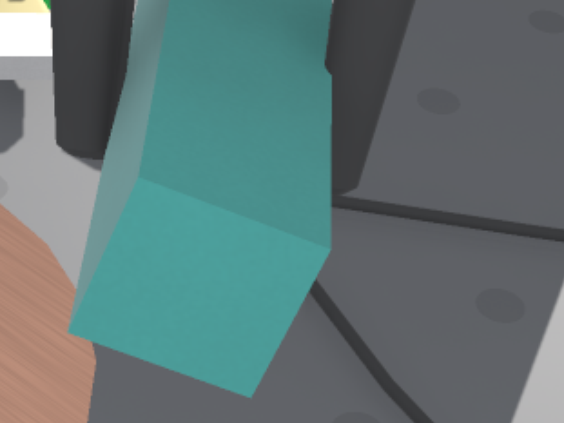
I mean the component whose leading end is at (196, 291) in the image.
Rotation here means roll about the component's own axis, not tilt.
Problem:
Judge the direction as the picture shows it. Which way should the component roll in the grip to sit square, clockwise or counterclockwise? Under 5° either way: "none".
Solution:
Counterclockwise
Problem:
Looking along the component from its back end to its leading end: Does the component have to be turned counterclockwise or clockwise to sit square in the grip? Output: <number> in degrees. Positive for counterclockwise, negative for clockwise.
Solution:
-16
